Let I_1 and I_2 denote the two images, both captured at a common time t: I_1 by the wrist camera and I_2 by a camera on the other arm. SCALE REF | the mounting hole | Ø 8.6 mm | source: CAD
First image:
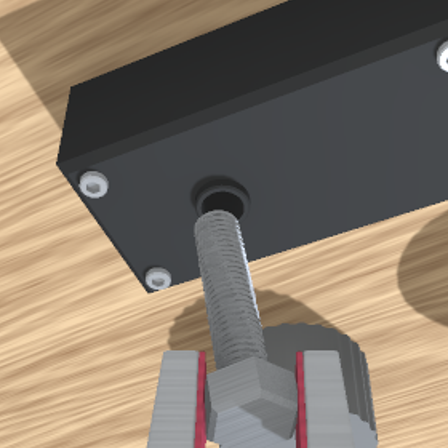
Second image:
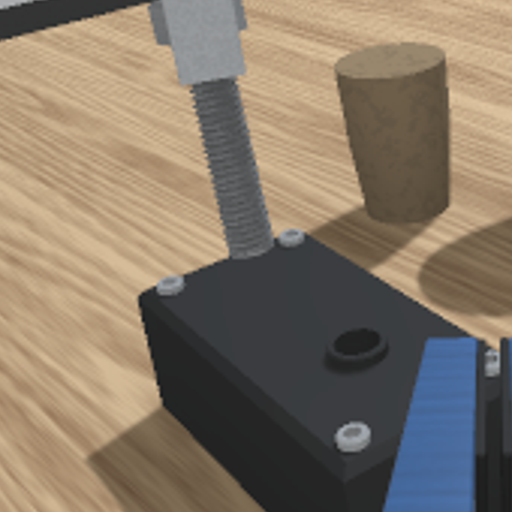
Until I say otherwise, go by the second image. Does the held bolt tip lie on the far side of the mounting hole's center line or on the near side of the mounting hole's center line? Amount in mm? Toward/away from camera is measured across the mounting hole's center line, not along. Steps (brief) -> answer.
The second image: tip at [251, 249], mounting hole at [357, 341]
The first image: tip at [216, 227], mounting hole at [222, 208]
Let g be the gap along the axis, d the offset away from the second image's camera, and s the offset to the right in the second image
s ≈ -14.8 mm
In the second image it looks 18.3 mm out along the axis: 0.85 g + 0.52 d + 0.02 s = 18.3
In the first image it looks -1.0 mm across the axis (right is positive): 1.0 d - 0.02 s = -1.0
Solving: g = 22.7 mm, d = -1.3 mm
Final answer: 1.3 mm to the near side
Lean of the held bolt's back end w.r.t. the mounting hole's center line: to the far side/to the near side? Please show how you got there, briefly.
If it were straight, the held bolt would be seen about 64° from end-on
It's seen about 71° from end-on
Its back end leans 71 - 64 = 7° to the far side, so its tip points to the near side
Final answer: Far side
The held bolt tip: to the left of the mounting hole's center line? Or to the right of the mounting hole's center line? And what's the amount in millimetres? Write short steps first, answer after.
Tip at [251, 249], mounting hole at [357, 341]
Gap along the axis ≈ 22.6 mm
Pushed straight in, it lands at [273, 363]
Its miss has a component of 85.7 px left
Scale that way ≈ 5.8 px/mm
Offset = 85.7 / 5.8 = 14.8 mm
Final answer: 14.8 mm left
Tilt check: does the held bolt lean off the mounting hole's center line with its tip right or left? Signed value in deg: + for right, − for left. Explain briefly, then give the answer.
Tip at [251, 249]
20 mm back along its center line: [225, 136]
If it were straight, that would be at [230, 139]
The difference has a component of 5.2 px left
At about 6.39 px/mm, that's 5.2 / 6.39 = 0.8 mm
Its back end leans asin(0.8 / 20) = 2° that way, so its tip points right
Final answer: +2
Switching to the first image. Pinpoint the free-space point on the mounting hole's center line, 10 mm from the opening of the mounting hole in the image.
[222, 242]
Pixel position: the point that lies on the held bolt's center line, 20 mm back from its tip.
[232, 309]
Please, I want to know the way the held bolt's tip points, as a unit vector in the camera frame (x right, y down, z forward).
[-0.15, -0.75, 0.65]
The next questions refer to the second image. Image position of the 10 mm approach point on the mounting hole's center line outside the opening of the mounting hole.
[349, 293]
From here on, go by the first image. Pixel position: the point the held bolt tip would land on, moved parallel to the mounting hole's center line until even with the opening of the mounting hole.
[217, 146]
